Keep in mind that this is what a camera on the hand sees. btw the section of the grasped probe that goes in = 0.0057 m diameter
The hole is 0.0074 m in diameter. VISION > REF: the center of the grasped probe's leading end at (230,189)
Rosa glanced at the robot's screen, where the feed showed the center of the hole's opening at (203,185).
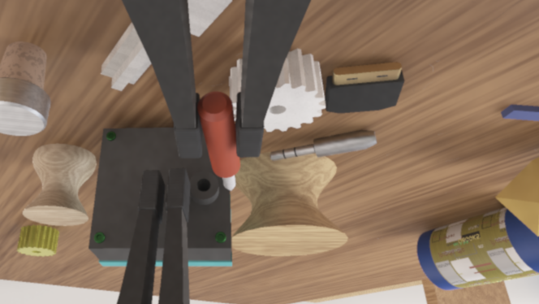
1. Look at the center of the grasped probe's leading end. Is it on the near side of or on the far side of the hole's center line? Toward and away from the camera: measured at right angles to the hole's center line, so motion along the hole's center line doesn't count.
near side
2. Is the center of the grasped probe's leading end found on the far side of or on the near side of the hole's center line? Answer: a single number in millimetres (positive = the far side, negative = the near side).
-10
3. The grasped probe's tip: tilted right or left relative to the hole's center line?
right
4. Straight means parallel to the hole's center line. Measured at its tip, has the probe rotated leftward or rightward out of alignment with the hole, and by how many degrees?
Rightward, 4.7°
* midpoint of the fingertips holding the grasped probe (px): (218,139)
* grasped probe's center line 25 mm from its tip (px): (227,169)
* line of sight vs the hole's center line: 21.5°
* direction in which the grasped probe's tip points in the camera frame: [0.14, 0.50, 0.86]
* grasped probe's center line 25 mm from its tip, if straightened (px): (231,169)
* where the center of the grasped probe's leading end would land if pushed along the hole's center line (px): (230,201)
